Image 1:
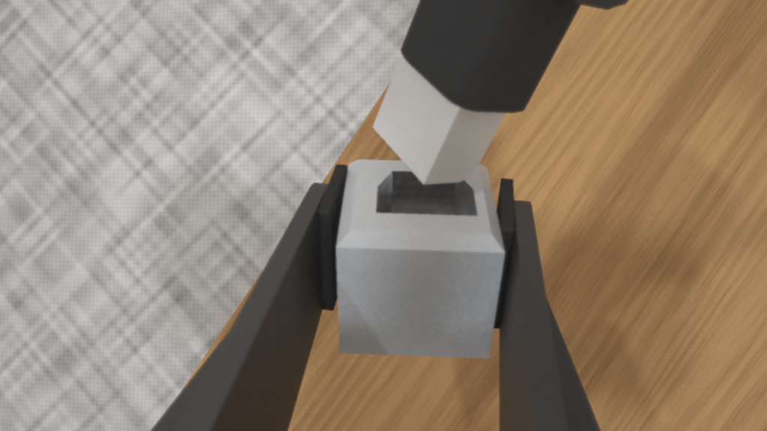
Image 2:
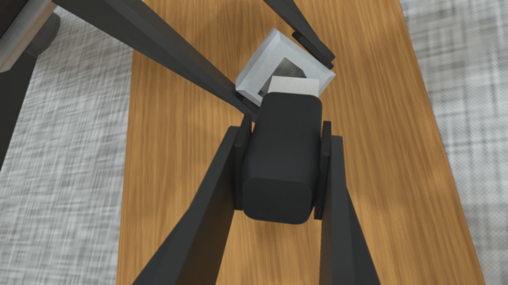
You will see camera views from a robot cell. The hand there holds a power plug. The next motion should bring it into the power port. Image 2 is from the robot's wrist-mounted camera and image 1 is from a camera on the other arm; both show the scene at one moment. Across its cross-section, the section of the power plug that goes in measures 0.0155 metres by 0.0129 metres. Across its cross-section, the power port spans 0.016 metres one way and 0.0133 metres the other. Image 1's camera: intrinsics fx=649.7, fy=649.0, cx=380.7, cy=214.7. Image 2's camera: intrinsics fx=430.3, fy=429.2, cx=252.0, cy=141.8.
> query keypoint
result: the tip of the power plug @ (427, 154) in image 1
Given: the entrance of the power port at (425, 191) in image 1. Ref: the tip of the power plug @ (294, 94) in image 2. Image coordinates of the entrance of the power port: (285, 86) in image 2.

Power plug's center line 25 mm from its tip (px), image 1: (492, 12)
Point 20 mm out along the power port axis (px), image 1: (432, 77)
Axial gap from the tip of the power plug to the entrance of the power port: 5.4 mm
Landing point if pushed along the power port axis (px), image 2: (292, 91)
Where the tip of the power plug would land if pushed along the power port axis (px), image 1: (425, 182)
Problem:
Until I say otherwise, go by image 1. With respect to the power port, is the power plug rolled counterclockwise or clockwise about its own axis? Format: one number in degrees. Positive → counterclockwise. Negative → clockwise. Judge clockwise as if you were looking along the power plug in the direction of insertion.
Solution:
-55.5
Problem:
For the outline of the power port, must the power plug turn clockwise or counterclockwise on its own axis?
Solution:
Counterclockwise
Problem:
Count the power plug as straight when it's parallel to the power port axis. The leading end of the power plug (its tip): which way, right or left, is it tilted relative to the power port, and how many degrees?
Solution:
Left, 19.0°
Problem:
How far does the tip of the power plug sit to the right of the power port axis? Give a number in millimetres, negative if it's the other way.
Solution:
-0.2
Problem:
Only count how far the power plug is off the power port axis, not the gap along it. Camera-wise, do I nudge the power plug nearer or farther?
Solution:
nearer
